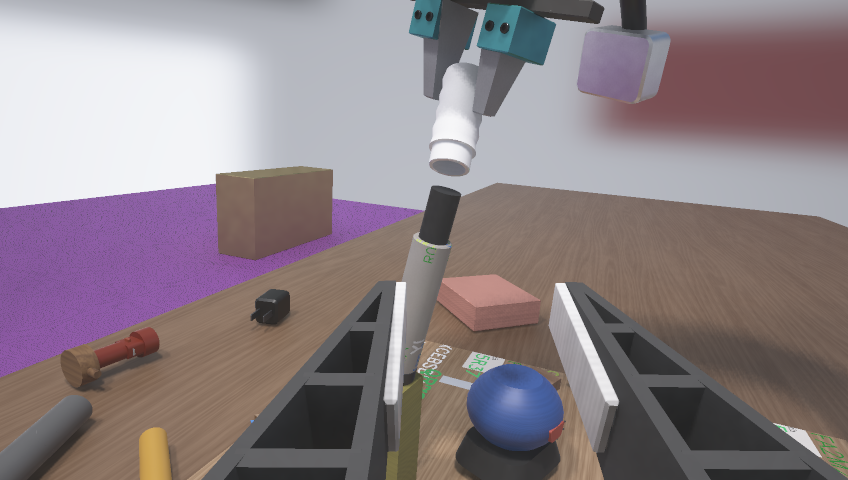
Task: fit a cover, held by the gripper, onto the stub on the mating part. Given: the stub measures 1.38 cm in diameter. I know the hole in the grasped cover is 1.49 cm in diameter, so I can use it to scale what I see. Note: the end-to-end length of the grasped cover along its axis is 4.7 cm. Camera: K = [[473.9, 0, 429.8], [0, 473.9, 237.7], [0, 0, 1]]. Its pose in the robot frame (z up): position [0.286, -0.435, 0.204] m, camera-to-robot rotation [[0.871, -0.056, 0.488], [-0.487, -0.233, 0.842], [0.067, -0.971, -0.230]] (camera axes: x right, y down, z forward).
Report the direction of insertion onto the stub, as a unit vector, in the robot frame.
[-0.11, 0.18, -0.98]

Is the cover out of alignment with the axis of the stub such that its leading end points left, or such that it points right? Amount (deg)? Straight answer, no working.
4° right

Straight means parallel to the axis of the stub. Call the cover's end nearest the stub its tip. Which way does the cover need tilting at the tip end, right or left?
Left

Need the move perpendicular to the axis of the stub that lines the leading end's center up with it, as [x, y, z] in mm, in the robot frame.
[-0.5, -3.3, -0.5]

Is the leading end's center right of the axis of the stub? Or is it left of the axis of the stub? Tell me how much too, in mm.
1 mm left

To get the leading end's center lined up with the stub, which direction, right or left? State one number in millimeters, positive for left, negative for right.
-1

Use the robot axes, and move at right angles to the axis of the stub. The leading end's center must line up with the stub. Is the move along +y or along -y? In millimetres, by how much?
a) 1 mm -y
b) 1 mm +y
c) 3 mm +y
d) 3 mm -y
d

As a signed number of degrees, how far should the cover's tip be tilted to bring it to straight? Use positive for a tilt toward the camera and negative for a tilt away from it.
-34°

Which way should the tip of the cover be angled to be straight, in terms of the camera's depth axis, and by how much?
Away from the camera, 34°

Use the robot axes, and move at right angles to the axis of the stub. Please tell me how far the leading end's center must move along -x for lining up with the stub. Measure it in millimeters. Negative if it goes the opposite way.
0

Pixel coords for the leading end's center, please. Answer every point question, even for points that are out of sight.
(449, 167)

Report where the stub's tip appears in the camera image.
(446, 190)

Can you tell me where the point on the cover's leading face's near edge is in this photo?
(450, 159)

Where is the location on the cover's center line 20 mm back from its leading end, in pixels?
(456, 127)

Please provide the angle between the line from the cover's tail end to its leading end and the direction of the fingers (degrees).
34

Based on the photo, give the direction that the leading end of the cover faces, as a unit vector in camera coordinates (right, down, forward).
[-0.18, 0.95, -0.26]

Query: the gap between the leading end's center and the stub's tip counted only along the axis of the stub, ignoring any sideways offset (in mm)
9

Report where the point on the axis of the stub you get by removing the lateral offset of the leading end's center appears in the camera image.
(451, 170)

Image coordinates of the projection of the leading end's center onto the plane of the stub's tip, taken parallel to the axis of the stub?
(443, 188)

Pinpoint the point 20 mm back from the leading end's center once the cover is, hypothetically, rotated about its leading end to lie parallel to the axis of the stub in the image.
(461, 123)

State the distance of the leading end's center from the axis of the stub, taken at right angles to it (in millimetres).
3
